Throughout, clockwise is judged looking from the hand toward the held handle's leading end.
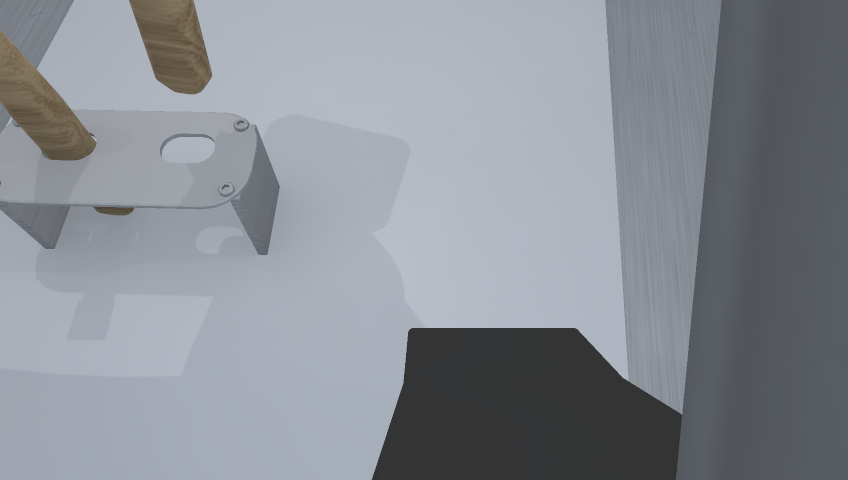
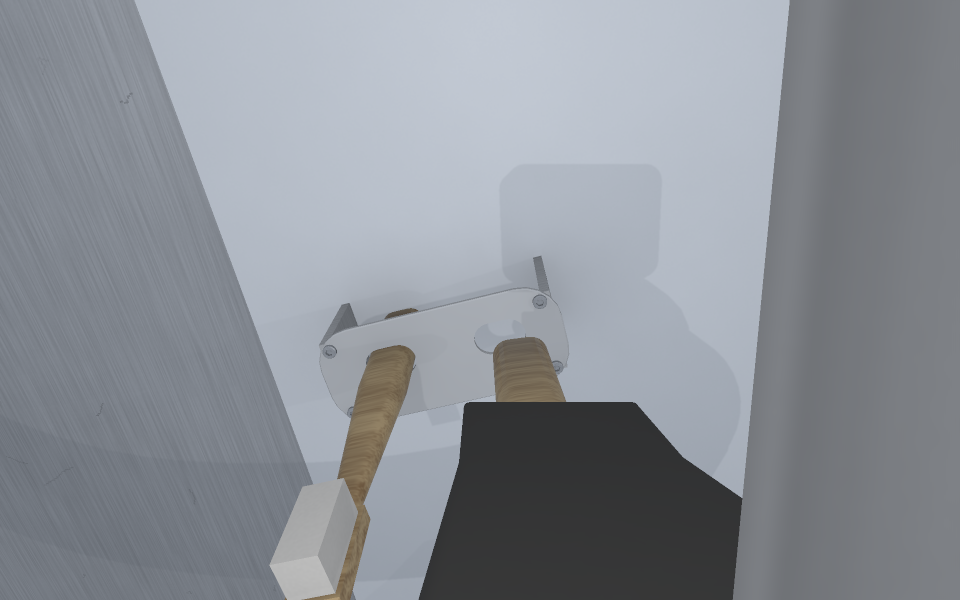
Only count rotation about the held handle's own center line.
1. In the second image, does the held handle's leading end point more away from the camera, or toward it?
away
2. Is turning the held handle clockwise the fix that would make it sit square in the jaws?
yes
